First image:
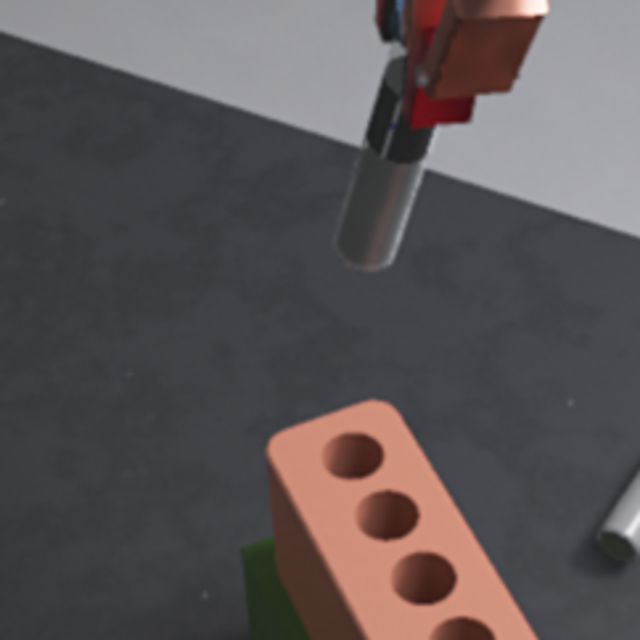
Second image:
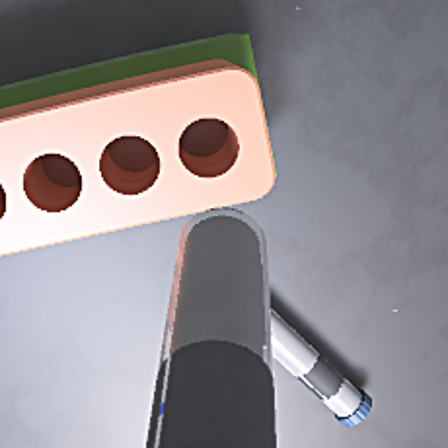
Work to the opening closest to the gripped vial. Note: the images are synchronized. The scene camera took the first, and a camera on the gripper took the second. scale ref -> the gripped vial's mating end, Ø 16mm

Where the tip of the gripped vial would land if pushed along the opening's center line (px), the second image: (198, 162)
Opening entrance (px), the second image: (208, 148)
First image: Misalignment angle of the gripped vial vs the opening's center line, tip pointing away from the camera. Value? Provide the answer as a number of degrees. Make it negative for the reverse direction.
3.9
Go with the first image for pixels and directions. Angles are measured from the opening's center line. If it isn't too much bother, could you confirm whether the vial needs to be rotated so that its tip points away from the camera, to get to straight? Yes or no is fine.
No
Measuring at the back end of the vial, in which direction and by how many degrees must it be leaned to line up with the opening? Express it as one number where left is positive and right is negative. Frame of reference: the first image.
+13.6°
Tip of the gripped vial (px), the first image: (362, 250)
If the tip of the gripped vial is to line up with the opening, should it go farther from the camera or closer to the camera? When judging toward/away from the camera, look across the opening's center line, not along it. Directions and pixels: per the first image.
Farther
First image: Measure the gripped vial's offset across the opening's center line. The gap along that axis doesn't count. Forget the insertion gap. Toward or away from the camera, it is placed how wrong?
Too much toward the camera
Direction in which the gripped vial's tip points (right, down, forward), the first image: [-0.25, 0.67, 0.70]
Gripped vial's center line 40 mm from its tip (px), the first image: (398, 138)
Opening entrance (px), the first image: (353, 455)
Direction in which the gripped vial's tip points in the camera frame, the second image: [0.06, -0.48, 0.88]
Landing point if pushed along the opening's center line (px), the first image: (369, 461)
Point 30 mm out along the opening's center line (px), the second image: (216, 167)
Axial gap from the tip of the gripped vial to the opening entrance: 8.3 cm
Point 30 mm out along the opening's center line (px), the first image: (350, 384)
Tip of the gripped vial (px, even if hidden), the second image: (222, 244)
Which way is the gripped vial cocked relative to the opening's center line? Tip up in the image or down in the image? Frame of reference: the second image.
Up
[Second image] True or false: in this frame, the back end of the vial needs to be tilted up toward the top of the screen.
True
